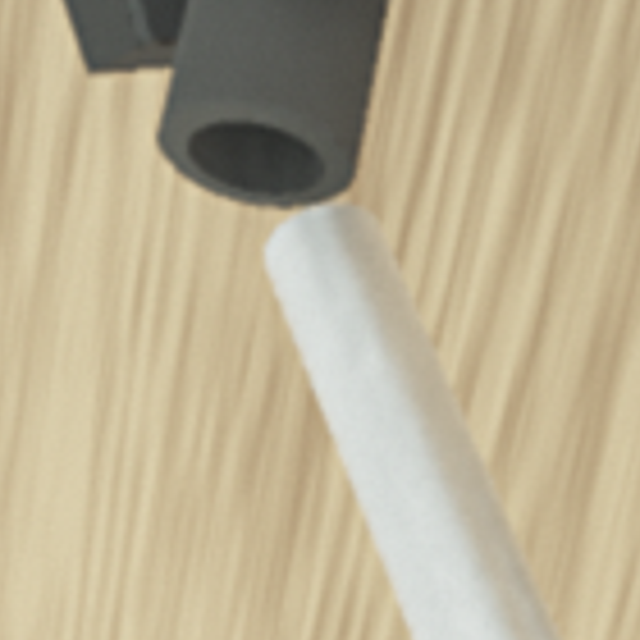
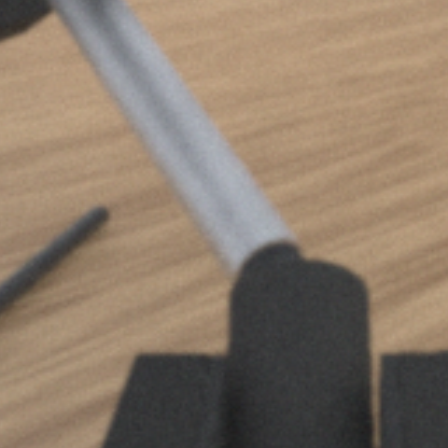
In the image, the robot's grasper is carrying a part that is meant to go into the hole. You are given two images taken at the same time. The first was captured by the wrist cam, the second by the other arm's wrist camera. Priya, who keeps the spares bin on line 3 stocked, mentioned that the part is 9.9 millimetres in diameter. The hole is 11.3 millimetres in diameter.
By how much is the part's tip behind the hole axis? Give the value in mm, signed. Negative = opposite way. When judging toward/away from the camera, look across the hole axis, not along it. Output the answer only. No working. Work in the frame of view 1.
0.0
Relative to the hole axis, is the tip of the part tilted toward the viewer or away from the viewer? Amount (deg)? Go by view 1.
away, 17 deg
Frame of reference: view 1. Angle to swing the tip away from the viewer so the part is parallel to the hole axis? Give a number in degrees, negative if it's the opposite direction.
-17
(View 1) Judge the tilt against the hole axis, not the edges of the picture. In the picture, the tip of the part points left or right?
left
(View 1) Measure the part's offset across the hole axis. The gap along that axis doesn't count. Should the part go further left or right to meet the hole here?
left
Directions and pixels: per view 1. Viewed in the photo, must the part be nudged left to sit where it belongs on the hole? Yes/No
Yes
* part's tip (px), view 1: (323, 246)
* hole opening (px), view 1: (256, 159)
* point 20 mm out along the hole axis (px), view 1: (209, 368)
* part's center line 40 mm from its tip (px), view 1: (481, 625)
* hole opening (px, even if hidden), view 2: (299, 293)
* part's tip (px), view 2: (269, 270)
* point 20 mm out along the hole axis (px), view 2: (298, 156)
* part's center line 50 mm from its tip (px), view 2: (123, 55)
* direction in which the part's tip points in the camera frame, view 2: [0.50, 0.52, -0.69]
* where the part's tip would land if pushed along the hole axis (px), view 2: (269, 319)
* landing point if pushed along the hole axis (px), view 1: (337, 176)
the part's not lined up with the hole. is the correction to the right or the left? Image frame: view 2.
to the right
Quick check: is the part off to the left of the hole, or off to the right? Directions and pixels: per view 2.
It's off to the left.
